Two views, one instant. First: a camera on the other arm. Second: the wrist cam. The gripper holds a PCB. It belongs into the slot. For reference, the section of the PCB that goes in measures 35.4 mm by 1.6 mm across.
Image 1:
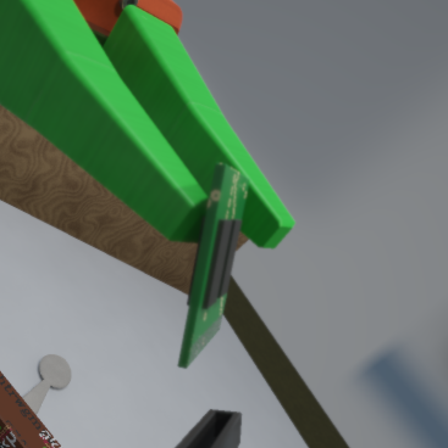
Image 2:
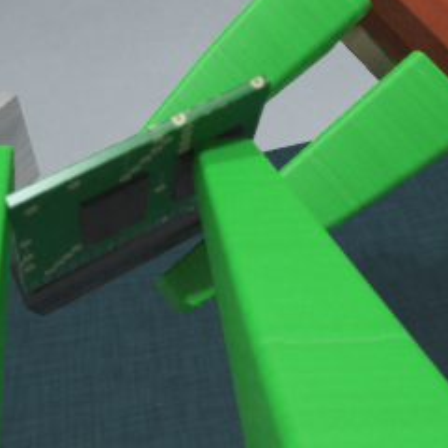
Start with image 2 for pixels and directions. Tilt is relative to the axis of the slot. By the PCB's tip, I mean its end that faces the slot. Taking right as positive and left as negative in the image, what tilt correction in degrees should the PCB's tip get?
3°

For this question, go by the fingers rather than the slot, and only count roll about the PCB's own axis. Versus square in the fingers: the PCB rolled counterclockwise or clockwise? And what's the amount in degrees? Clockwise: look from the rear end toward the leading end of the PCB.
counterclockwise, 24 deg

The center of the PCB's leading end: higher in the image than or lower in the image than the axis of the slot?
lower

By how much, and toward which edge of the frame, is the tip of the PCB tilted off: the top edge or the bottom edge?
12° toward the bottom edge

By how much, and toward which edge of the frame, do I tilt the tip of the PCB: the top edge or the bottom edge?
12° toward the top edge

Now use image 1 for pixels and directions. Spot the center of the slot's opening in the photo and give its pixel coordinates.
(210, 429)

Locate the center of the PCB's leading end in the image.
(201, 345)

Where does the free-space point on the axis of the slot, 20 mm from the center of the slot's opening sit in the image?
(216, 327)

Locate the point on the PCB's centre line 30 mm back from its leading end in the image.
(232, 190)

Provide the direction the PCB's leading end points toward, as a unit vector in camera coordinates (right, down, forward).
[-0.17, 0.96, 0.22]

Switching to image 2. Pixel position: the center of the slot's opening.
(131, 227)

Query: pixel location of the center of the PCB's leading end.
(133, 233)

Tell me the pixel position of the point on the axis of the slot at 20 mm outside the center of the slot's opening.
(129, 208)

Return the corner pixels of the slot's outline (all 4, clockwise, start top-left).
(23, 269), (225, 164), (236, 185), (33, 293)

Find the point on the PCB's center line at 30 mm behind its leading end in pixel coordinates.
(142, 149)

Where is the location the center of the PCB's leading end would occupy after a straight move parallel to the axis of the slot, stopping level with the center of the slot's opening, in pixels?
(135, 246)

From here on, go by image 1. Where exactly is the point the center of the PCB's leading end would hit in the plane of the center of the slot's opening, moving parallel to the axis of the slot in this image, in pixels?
(196, 427)

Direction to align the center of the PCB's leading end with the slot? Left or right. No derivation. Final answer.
right

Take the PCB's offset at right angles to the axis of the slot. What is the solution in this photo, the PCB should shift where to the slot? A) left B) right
B
